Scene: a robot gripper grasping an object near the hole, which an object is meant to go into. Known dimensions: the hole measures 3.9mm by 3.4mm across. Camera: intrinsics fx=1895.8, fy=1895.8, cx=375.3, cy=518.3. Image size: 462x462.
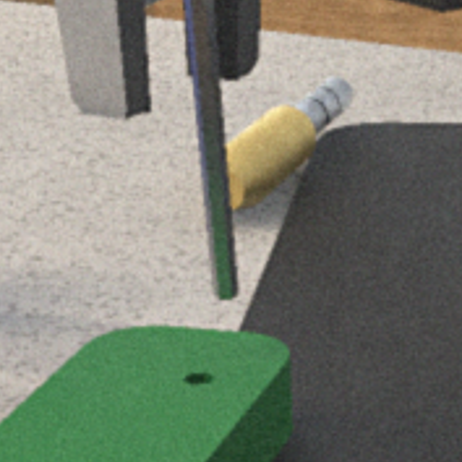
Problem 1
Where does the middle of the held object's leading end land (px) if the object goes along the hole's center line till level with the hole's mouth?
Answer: [229, 350]

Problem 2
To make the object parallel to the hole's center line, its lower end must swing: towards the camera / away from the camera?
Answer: towards

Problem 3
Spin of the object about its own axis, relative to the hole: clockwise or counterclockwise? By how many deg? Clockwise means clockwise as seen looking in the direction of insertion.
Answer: Can't tell exactly from this view: probably between 21° clockwise and 25° counterclockwise. I'd look again from closer, or from another side.

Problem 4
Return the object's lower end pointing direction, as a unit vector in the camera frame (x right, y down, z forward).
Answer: [0.04, 0.84, 0.54]

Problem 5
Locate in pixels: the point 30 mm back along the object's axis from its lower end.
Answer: [203, 46]

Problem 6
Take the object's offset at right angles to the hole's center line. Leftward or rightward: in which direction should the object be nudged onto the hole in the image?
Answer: Leftward

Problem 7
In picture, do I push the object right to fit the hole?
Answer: No

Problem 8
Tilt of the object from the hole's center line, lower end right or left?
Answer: right

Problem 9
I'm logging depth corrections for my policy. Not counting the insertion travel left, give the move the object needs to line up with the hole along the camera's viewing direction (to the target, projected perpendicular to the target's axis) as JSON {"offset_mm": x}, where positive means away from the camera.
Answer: {"offset_mm": -8.2}

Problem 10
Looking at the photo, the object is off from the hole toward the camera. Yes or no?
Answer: No

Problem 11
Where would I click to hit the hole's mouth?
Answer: [198, 378]

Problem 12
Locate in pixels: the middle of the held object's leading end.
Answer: [226, 295]

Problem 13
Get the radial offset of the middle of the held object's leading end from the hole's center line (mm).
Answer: 9.0 mm
